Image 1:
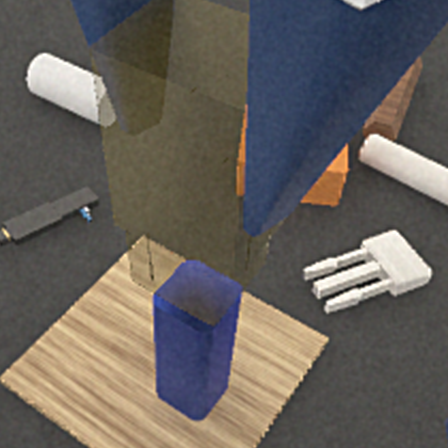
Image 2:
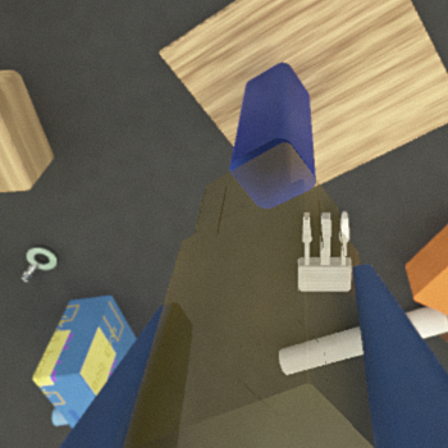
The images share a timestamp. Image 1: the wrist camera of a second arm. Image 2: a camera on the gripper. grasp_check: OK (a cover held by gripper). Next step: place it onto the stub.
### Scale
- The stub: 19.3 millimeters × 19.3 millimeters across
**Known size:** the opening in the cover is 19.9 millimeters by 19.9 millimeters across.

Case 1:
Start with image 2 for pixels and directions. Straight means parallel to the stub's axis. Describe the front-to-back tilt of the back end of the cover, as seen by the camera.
Leaning toward the camera

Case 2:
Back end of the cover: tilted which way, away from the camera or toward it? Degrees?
Toward the camera, 2°

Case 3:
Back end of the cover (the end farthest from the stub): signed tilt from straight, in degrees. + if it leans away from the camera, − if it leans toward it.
-2°

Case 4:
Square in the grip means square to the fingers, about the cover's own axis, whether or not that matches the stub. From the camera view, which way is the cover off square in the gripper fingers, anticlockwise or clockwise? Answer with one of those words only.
anticlockwise
